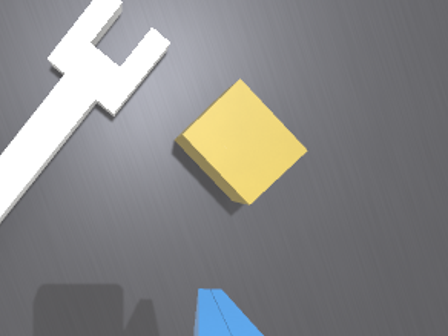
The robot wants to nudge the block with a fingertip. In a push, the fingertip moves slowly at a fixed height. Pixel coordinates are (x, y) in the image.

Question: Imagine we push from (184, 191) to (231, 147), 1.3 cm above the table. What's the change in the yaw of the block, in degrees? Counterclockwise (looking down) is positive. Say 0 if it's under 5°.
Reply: 0
